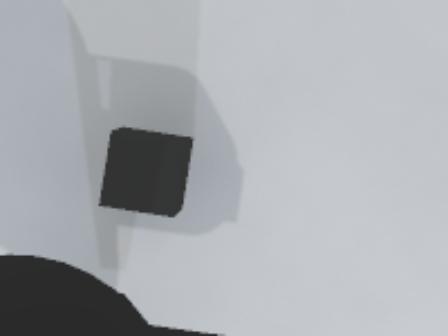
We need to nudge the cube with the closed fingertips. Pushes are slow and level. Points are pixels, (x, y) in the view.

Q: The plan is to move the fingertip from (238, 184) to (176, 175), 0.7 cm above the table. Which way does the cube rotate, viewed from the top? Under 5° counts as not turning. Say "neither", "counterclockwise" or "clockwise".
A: neither
